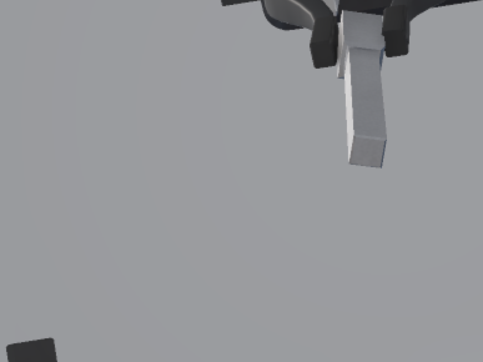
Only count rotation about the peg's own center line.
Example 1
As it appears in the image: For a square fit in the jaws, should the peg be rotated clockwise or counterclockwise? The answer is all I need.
Counterclockwise
